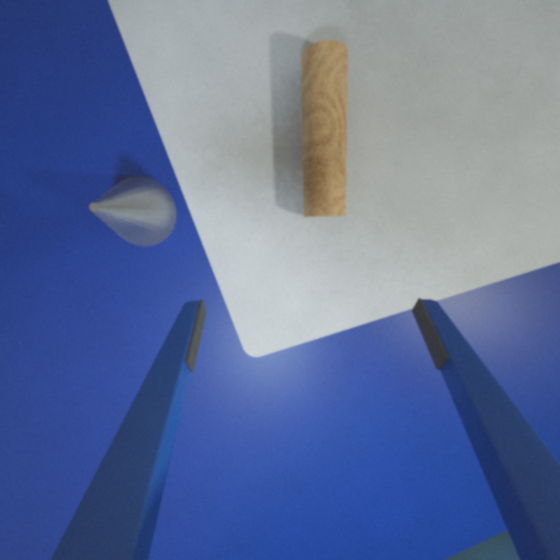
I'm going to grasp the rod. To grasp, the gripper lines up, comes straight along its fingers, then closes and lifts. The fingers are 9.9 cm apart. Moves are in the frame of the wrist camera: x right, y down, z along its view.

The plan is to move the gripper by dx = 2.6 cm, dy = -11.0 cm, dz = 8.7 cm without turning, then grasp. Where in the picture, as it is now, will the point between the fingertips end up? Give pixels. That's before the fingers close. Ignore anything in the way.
(330, 155)

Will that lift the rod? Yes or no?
No

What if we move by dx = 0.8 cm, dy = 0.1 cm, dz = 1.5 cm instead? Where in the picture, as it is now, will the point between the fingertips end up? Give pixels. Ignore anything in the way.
(321, 303)

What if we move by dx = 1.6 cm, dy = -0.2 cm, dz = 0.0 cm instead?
(343, 300)

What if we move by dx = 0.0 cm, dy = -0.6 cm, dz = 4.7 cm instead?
(301, 288)

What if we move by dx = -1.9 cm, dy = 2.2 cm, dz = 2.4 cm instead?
(271, 340)
